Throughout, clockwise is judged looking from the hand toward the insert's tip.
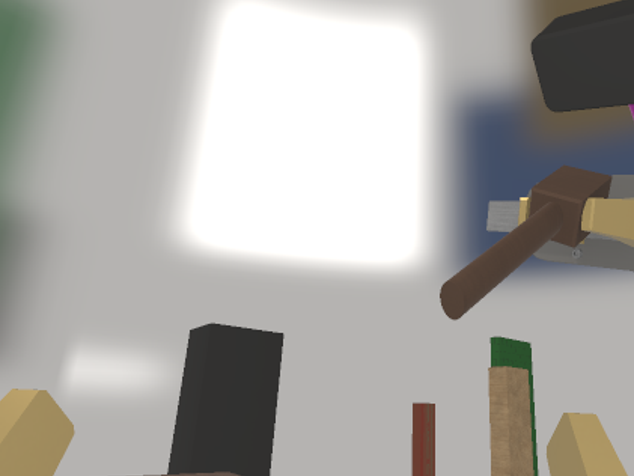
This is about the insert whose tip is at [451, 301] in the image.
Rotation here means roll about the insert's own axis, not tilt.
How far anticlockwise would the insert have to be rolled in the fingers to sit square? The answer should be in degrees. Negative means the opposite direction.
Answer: -16
